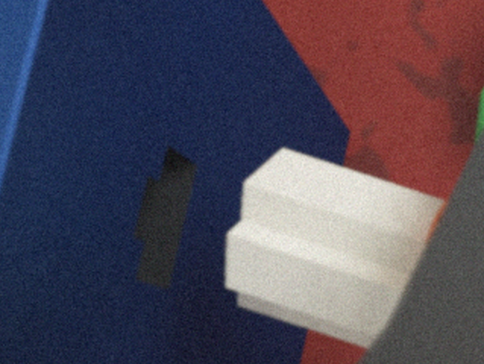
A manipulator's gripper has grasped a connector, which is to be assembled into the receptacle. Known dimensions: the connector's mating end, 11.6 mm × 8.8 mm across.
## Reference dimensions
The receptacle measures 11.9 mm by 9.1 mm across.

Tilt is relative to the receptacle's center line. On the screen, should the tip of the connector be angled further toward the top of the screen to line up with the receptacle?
No
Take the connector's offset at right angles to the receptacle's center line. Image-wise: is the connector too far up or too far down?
Too far up
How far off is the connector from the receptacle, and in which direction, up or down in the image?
1 mm up
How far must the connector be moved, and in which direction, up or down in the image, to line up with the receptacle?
1 mm down
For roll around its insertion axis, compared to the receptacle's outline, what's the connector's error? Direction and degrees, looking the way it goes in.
Counterclockwise 40.7°
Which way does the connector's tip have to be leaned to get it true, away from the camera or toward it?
Toward
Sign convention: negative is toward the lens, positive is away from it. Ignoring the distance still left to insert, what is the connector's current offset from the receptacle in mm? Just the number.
-6
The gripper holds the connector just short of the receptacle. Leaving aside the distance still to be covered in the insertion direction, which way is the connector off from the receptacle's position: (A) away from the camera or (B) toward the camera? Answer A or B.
B
